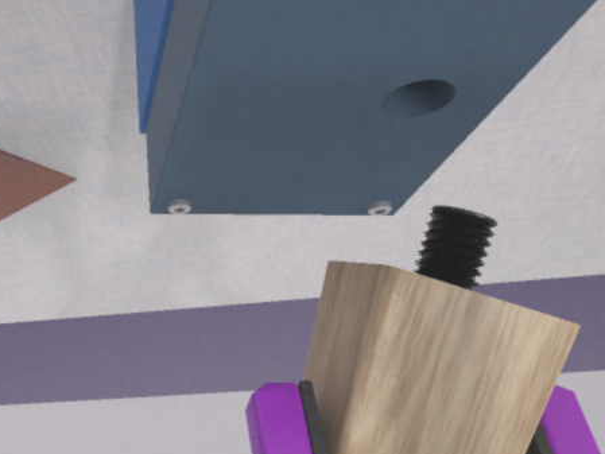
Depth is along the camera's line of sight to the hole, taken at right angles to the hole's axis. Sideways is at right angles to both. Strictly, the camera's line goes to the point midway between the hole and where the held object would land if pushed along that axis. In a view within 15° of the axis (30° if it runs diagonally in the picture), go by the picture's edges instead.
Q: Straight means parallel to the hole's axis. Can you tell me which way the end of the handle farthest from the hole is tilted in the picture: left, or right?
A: Left
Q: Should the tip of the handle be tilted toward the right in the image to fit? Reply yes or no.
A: no
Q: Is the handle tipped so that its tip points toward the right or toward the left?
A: Its tip points toward the right.
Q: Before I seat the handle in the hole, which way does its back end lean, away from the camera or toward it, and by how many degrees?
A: Away from the camera, by 12 degrees.
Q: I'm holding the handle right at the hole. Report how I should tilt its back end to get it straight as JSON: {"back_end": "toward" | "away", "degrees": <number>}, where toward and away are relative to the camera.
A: {"back_end": "toward", "degrees": 12}
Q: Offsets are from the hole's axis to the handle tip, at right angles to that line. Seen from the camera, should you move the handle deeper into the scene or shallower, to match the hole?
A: Shallower
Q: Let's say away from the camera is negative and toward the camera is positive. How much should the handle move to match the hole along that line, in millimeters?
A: +3.1 mm
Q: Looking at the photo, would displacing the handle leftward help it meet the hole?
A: Yes
